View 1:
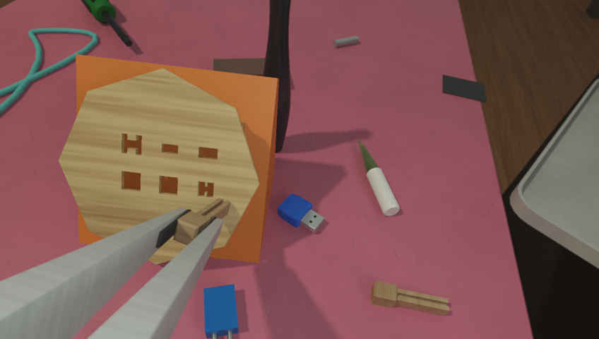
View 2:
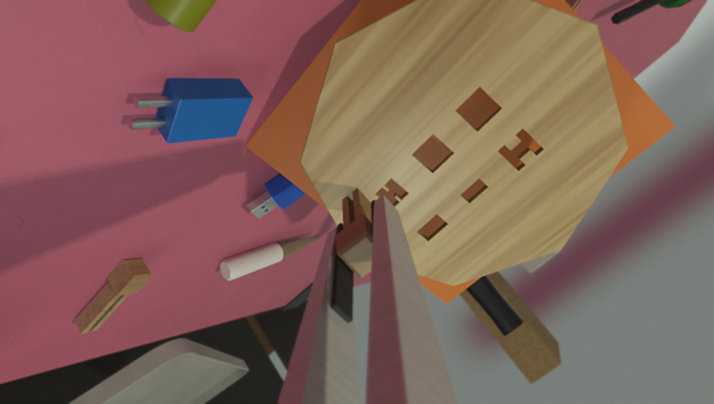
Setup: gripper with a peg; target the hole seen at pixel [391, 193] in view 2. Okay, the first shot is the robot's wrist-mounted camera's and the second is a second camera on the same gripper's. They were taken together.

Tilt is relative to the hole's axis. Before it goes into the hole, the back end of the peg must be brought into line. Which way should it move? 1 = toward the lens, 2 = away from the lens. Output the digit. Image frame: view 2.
2
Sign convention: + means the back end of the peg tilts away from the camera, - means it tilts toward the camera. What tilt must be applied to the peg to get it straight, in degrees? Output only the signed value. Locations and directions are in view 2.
+7
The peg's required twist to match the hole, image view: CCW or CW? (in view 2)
CCW
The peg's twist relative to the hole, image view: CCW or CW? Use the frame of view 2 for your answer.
CW
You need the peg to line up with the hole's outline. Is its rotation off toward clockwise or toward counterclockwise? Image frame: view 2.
It's off toward clockwise.
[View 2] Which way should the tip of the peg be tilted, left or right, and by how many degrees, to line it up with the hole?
Right, 6 degrees
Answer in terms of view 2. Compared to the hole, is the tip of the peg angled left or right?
Left.
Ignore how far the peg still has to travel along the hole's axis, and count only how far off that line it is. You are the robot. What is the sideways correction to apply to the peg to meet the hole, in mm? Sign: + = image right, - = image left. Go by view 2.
+12.3 mm
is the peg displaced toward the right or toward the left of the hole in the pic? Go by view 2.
toward the left
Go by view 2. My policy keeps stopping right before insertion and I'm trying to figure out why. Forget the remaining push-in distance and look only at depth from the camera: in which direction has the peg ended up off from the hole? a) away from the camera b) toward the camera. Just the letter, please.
a
